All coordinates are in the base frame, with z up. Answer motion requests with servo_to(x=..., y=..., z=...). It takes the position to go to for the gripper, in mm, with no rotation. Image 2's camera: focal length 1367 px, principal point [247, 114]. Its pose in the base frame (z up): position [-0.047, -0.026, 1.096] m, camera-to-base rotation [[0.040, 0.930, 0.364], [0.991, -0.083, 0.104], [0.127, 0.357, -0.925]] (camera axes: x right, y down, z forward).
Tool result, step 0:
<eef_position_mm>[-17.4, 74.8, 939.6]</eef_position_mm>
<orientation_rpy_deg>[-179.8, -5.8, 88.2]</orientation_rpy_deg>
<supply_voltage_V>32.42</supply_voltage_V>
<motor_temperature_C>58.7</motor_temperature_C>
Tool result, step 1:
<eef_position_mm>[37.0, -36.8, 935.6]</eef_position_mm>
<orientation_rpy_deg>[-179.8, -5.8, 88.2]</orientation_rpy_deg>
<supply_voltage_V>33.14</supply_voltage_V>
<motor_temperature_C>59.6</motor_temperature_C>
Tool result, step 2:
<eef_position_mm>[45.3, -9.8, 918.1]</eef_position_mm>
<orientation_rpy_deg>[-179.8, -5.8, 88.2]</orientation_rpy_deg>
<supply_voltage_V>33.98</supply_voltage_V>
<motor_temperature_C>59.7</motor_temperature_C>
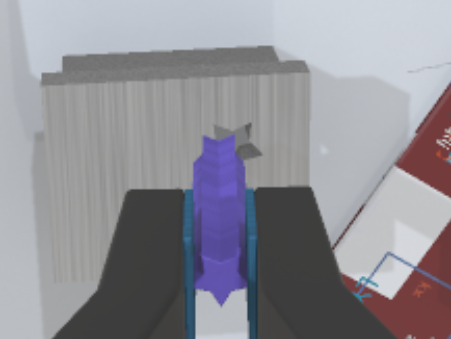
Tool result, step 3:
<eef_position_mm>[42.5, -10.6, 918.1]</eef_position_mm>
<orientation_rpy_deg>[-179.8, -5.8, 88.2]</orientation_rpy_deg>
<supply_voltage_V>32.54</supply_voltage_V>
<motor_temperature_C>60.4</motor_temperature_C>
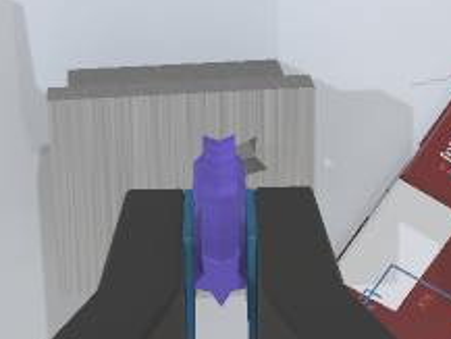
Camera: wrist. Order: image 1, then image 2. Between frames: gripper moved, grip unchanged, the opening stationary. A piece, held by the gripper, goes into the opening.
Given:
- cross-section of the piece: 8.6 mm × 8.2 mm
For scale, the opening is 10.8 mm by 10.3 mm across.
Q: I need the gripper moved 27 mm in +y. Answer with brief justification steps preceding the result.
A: Now at [42.5, -10.6, 918.1]
Move by [0.0, 27.0, 0.0]
x: 42.5 + 0.0 = 42.5
y: -10.6 + 27.0 = 16.4
z: 918.1 + 0.0 = 918.1
Answer: servo_to(x=42.5, y=16.4, z=918.1)
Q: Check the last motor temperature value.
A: 60.4 C
